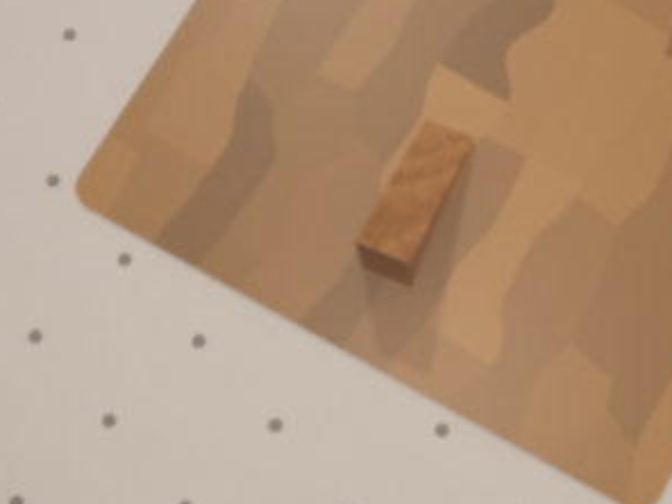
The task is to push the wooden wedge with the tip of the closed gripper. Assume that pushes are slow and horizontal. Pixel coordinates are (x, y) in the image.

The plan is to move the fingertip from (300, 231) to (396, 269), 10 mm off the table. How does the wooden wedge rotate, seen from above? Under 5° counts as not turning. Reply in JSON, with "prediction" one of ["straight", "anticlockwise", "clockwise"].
{"prediction": "anticlockwise"}
